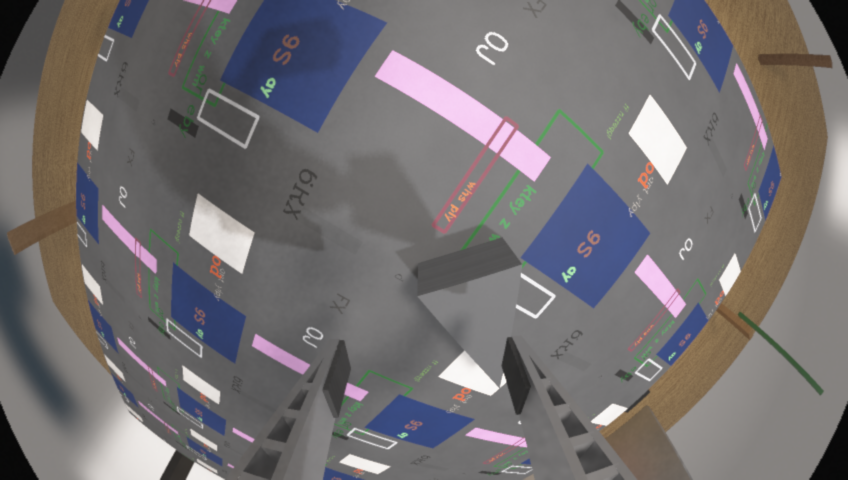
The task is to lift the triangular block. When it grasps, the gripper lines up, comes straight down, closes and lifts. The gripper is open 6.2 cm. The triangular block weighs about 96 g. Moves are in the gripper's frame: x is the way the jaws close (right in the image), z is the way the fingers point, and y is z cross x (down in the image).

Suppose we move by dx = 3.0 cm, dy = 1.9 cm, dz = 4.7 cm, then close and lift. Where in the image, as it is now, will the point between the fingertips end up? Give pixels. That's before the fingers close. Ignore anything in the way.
[478, 320]

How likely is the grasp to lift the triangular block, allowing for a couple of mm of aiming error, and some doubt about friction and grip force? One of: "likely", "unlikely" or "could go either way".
likely

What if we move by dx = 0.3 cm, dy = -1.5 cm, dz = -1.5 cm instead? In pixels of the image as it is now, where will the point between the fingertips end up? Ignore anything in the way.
[435, 354]

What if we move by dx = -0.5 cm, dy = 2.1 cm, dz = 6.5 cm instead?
[417, 307]

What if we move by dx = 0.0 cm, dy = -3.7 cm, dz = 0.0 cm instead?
[424, 272]

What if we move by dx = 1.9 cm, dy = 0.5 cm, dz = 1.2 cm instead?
[468, 344]
